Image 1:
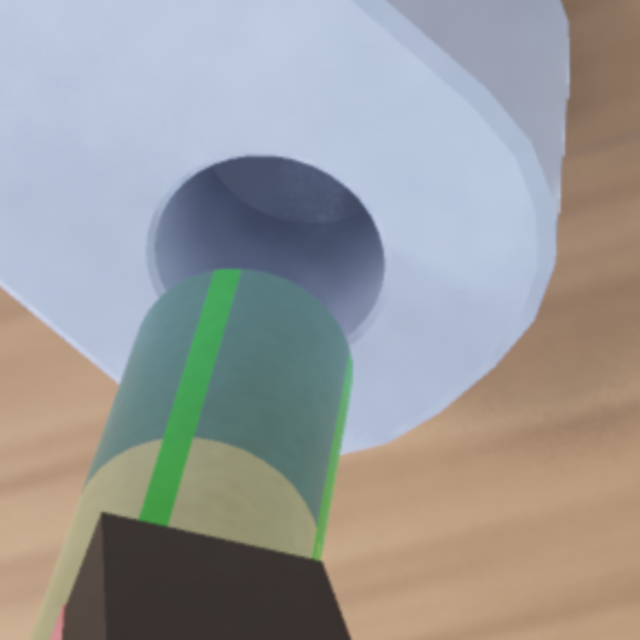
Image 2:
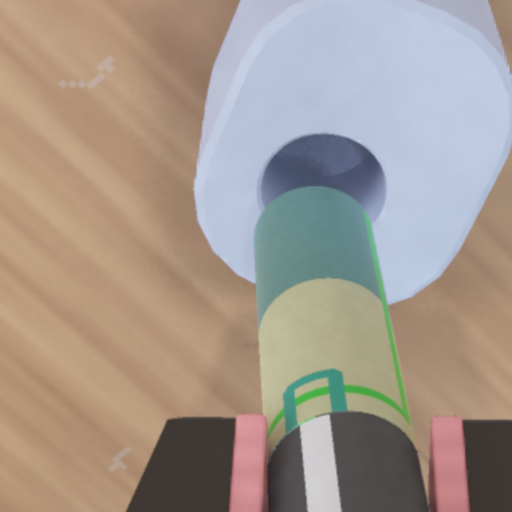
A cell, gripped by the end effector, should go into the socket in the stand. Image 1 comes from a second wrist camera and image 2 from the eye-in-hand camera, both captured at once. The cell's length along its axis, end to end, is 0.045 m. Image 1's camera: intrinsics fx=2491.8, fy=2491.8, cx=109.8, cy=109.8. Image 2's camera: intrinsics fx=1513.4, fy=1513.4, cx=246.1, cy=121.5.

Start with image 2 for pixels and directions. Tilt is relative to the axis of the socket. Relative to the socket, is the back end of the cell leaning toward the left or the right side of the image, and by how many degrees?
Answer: Toward the right side, 3 degrees
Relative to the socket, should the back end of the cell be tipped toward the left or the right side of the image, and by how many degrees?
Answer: Toward the left side, 3 degrees
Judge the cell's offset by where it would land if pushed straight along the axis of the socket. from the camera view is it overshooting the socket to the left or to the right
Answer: to the left
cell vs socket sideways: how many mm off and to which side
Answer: 1.1 mm, left
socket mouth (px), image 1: [267, 261]
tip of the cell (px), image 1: [243, 363]
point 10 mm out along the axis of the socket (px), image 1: [237, 368]
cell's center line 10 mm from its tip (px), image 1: [214, 474]
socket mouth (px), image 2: [323, 192]
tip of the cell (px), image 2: [312, 237]
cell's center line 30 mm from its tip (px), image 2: [340, 449]
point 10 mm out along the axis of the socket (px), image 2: [325, 246]
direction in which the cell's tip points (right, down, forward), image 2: [-0.02, -0.42, 0.90]
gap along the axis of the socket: 7.8 mm
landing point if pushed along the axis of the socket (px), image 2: [312, 195]
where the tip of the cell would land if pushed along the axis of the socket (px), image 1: [266, 280]
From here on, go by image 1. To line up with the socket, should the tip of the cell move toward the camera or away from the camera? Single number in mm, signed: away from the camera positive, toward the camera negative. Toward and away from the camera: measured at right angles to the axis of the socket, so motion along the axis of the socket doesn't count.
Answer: -1.1
